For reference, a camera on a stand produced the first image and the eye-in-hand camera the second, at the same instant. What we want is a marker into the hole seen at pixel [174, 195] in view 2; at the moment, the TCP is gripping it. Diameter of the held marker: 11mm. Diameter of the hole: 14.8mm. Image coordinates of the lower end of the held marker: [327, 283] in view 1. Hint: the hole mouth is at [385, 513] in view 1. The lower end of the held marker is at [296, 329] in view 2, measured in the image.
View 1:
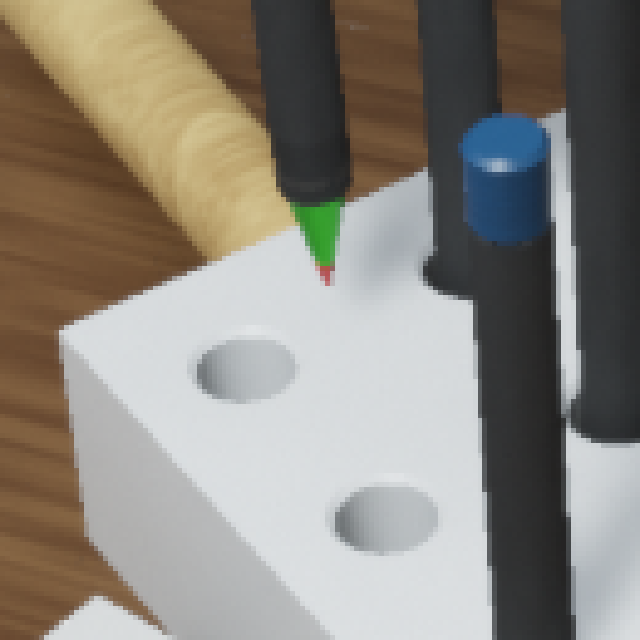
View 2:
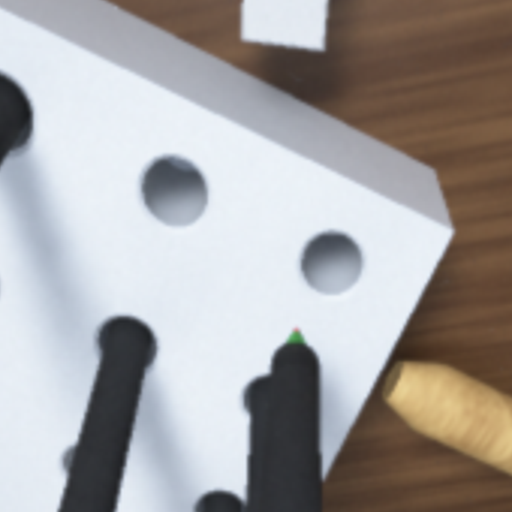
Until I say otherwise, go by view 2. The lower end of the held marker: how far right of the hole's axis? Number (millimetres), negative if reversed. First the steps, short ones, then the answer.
Leading end at [296, 329], hole at [174, 195]
Gap along the axis ≈ 12.0 mm
Pushed straight in, it lands at [296, 306]
Its miss has a component of 130.2 px right
Scale that way ≈ 4.3 px/mm
Offset = 130.2 / 4.3 = 30.3 mm
Final answer: +30.3
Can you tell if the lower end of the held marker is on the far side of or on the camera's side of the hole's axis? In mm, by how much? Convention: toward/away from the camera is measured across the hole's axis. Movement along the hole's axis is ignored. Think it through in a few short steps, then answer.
View 2: leading end at [296, 329], hole at [174, 195]
View 1: leading end at [327, 283], hole at [385, 513]
Let g be the gap along the axis, d the offset away from view 2's camera, and s the offset to the right in view 2
s ≈ 30.3 mm
In view 2 it looks 18.4 mm out along the axis: 0.34 g + 0.92 d - 0.18 s = 18.4
In view 1 it looks 33.7 mm out along the axis: 0.73 g + 0.47 d + 0.49 s = 33.7
Solving: g = 12.0 mm, d = 21.5 mm
Final answer: 21.5 mm to the far side
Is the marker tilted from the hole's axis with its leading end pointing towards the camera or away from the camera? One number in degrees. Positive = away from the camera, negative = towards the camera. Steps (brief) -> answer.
If it were straight, the marker would be seen about 26° from end-on
It's seen about 22° from end-on
Its tail end leans 26 - 22 = 4° towards the camera, so its leading end points away from the camera
Final answer: +4
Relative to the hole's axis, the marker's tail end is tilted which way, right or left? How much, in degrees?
2 deg left
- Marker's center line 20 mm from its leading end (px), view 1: [314, 182]
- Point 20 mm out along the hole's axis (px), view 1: [376, 406]
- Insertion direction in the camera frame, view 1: [0.07, 0.74, 0.67]
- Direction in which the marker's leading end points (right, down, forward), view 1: [0.10, 0.69, 0.71]
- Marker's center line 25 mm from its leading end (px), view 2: [295, 374]
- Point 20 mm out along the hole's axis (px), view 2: [167, 229]
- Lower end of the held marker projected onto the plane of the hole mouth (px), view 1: [333, 346]
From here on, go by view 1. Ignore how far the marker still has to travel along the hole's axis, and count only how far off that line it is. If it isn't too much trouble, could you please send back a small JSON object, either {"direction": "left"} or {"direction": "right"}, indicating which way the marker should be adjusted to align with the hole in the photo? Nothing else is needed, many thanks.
{"direction": "right"}
